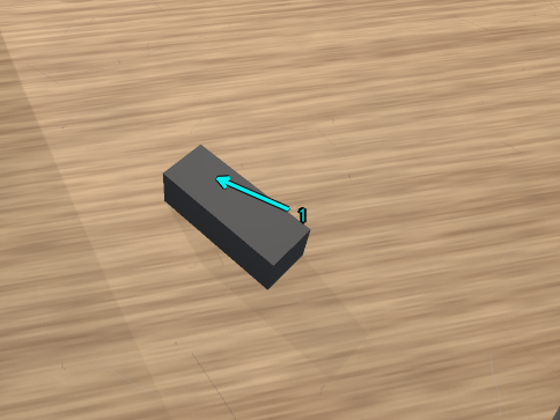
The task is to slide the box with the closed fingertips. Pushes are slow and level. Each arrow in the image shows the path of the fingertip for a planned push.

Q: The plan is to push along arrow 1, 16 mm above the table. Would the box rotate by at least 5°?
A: Yes
